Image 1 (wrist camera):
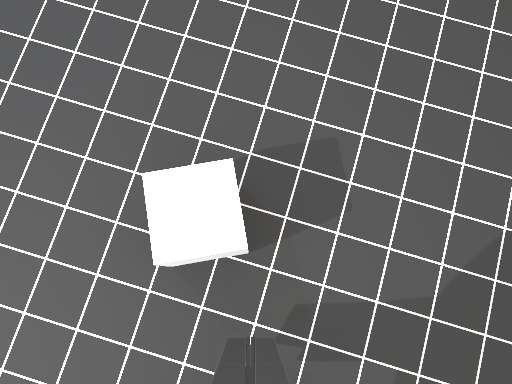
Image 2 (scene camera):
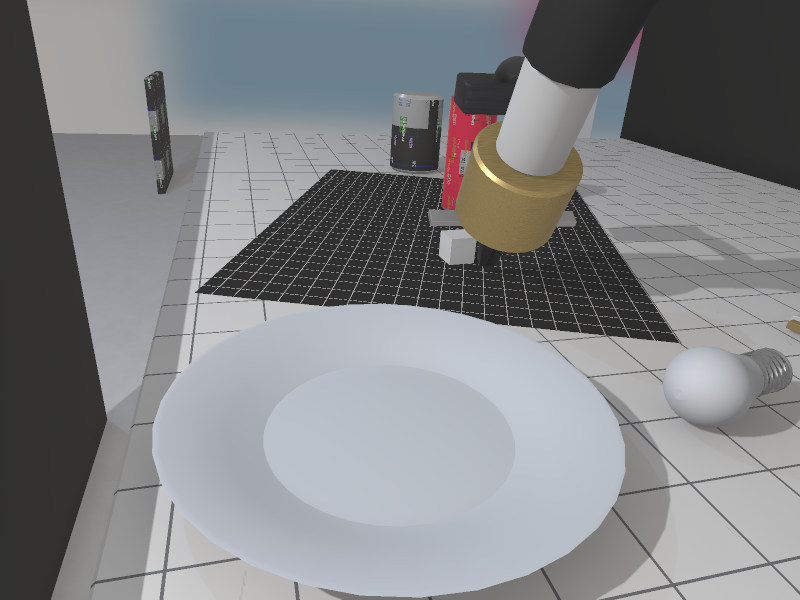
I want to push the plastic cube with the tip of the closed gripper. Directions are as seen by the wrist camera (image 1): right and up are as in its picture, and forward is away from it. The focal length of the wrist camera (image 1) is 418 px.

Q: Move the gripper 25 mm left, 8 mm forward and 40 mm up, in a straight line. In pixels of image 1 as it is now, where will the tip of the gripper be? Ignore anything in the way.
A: (167, 204)

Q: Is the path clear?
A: No.
